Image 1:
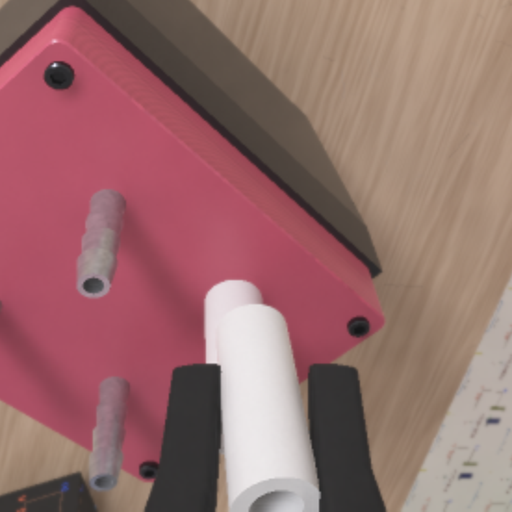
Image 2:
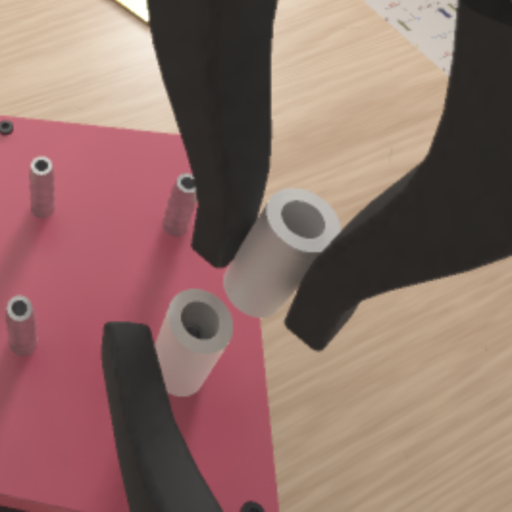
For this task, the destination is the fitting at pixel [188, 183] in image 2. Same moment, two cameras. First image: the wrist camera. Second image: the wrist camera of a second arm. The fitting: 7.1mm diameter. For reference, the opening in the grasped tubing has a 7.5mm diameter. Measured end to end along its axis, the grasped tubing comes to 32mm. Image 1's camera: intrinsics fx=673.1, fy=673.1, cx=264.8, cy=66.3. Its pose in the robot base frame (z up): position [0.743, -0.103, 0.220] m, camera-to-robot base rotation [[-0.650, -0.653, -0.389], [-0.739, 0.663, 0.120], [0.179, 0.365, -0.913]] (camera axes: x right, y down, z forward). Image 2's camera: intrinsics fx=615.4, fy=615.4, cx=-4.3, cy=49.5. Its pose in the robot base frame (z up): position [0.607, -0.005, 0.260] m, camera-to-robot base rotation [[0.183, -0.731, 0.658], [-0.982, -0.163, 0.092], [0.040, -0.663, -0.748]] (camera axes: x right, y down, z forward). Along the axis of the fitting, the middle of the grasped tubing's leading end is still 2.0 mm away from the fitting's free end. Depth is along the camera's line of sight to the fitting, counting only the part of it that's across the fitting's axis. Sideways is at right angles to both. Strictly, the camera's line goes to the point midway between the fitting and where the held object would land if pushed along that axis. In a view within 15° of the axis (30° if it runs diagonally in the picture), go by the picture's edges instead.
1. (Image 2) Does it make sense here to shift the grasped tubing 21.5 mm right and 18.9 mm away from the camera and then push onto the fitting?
Not yet. That move goes the wrong way. Tilt the grasped tubing's rear end 2° left, pivoting on its leading end. Move the grasped tubing 21.5 mm left and 18.9 mm away from the camera. Then slide it straight on.
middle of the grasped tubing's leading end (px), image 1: (251, 330)
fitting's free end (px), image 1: (93, 285)
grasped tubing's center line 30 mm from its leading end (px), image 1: (274, 497)
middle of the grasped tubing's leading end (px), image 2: (252, 288)
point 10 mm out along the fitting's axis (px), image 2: (194, 161)
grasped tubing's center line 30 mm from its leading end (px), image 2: (300, 223)
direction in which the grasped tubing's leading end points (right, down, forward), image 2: [0.02, 0.68, 0.73]
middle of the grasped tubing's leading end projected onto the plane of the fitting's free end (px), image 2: (250, 292)
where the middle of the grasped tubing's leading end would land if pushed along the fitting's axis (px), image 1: (250, 321)
